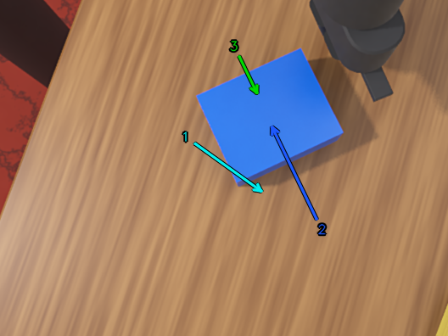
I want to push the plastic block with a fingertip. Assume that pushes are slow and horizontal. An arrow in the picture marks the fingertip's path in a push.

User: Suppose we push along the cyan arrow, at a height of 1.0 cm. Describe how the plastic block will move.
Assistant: It slides, and turns counterclockwise by about 25° (seen from above).
